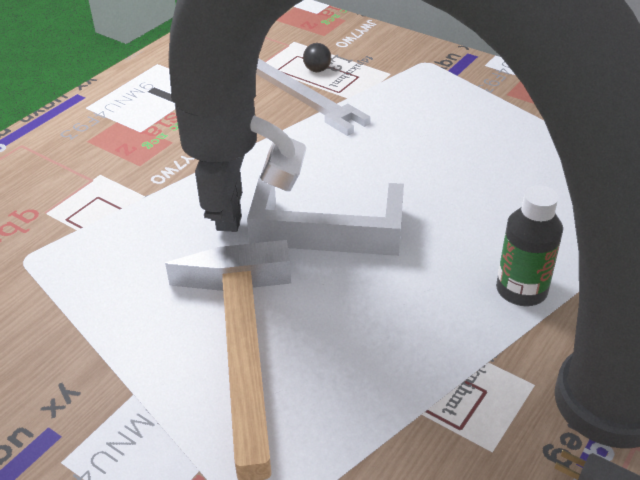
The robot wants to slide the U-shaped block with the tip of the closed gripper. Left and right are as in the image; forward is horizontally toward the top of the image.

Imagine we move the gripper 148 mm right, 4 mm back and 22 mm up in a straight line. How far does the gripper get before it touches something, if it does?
About 13 mm
